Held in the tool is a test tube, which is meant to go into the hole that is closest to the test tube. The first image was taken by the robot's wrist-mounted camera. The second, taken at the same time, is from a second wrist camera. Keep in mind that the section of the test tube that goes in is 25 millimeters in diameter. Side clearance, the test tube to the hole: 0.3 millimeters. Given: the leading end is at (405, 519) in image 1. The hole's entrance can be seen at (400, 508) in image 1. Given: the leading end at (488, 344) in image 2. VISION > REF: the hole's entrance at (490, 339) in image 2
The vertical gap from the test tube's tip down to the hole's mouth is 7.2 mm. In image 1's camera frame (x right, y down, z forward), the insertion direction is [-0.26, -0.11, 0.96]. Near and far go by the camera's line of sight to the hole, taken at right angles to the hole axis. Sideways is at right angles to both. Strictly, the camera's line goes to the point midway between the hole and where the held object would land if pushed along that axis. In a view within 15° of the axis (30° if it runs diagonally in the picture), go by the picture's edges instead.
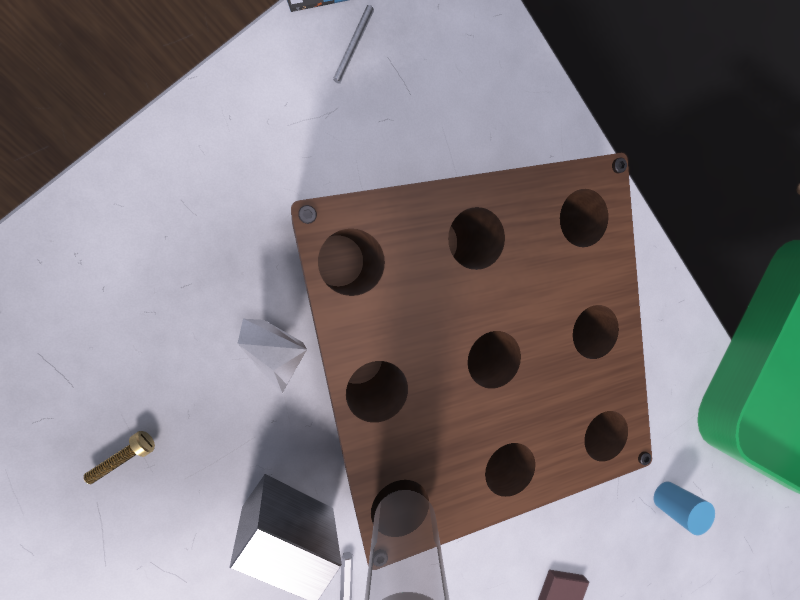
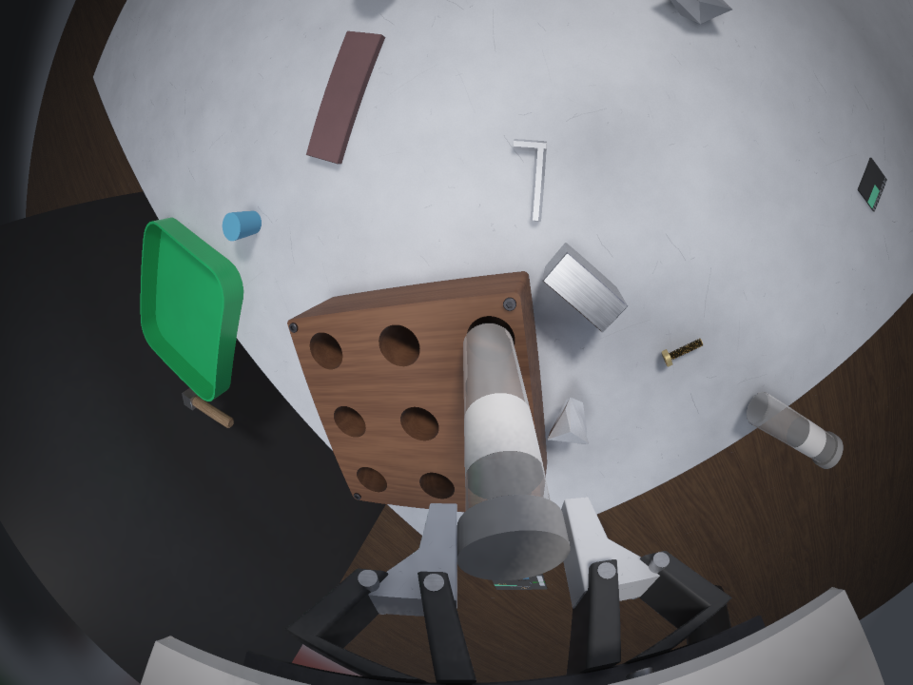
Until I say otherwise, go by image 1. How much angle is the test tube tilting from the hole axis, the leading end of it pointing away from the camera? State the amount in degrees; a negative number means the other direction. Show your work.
Leading end at (405, 519)
30 mm back along its center line: (406, 570)
If it were straight, that would be at (429, 578)
The difference has a component of 15.0 px closer to the camera
At about 2.58 px/mm, that's 15.0 / 2.58 = 5.8 mm
Its rear end leans asin(5.8 / 30) = 11° that way, so its leading end points farther from the camera
Answer: 11

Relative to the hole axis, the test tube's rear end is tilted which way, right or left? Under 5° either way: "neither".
left
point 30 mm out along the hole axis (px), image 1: (422, 561)
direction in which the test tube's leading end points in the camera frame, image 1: [0.00, 0.00, 1.00]
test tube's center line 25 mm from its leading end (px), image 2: (491, 373)
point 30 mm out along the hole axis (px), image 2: (478, 364)
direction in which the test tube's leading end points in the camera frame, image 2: [0.00, -0.48, 0.88]
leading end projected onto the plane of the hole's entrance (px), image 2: (490, 339)
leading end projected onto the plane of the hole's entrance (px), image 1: (400, 508)
